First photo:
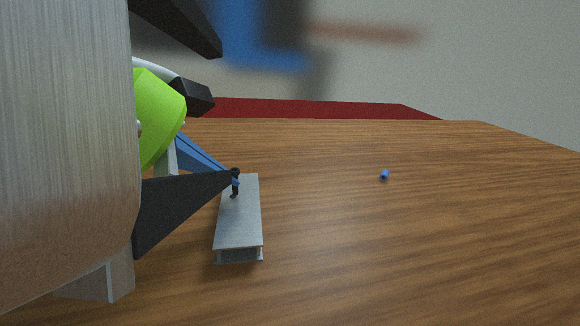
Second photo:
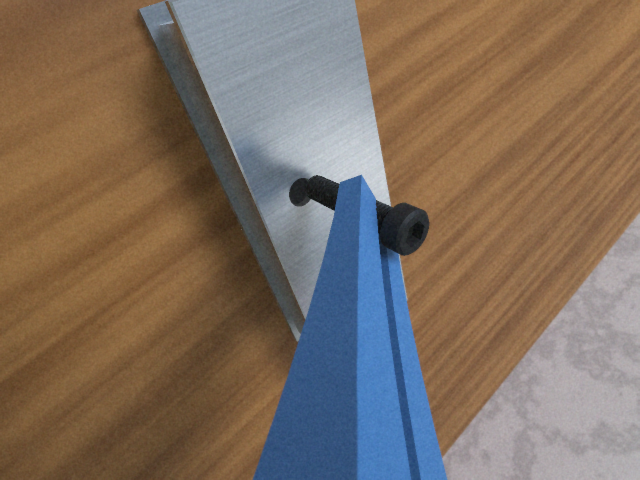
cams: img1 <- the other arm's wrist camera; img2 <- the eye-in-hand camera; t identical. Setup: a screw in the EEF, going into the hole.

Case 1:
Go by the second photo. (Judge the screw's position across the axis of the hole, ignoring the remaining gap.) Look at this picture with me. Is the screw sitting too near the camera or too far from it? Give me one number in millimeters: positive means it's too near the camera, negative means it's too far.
-0.9 mm
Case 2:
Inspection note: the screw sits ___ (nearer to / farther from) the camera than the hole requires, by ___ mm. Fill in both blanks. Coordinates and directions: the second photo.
Farther from, 0.9 mm
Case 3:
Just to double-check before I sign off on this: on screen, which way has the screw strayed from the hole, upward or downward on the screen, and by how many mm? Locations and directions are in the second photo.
Upward, 2.5 mm
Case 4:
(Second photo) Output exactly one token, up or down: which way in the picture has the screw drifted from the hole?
up
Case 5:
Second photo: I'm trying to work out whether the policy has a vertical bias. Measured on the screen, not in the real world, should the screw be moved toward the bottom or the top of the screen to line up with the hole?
Bottom
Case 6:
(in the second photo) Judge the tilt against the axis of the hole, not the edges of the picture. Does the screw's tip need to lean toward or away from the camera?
It needs to lean away from the camera.
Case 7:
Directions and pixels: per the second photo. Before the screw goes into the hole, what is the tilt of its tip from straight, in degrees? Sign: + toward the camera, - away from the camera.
+3°
